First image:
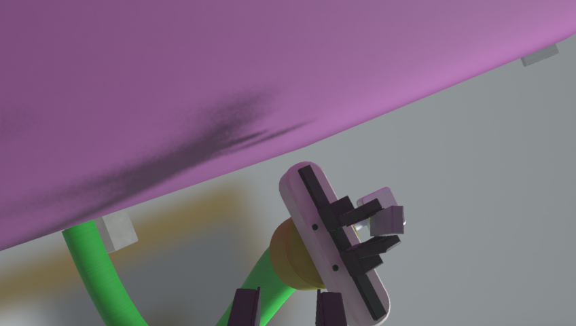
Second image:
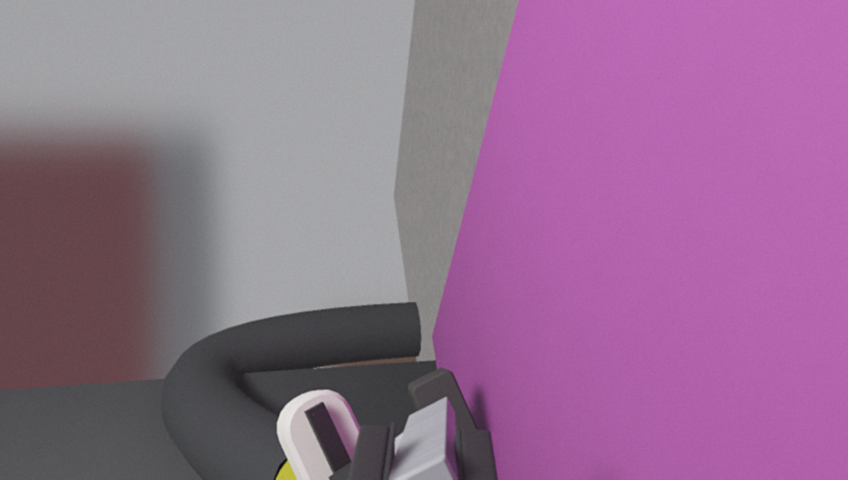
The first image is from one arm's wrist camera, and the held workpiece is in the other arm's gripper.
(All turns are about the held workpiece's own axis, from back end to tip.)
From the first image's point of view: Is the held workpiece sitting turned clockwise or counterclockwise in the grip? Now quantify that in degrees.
29° clockwise
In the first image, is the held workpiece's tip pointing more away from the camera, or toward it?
toward
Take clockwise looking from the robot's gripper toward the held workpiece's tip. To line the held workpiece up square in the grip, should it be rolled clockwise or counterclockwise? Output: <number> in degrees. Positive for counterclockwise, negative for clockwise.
-29
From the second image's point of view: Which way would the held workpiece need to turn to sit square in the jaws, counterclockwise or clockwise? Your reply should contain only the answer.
clockwise
